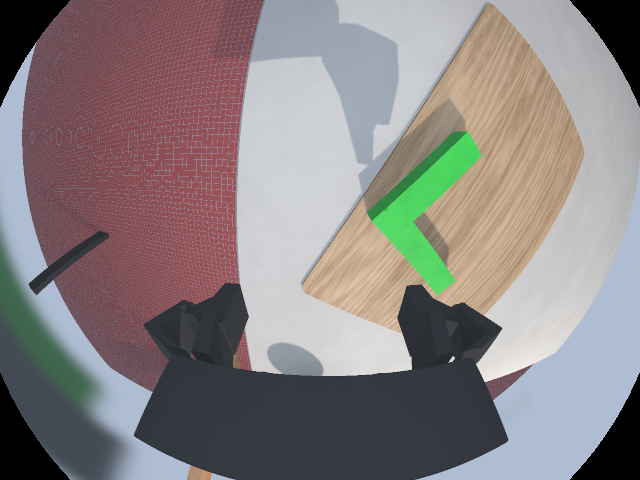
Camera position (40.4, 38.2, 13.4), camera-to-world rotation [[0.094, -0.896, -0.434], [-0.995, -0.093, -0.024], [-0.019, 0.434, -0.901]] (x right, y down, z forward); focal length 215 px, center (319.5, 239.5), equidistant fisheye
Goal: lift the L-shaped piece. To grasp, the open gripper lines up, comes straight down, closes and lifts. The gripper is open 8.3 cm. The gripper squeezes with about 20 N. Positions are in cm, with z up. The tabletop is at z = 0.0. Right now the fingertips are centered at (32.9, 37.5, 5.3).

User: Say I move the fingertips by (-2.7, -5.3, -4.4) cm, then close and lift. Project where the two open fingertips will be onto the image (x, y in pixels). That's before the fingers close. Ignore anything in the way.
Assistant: (334, 296) and (433, 292)

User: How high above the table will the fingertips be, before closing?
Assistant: 0.8 cm

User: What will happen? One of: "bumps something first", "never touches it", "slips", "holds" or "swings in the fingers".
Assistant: bumps something first
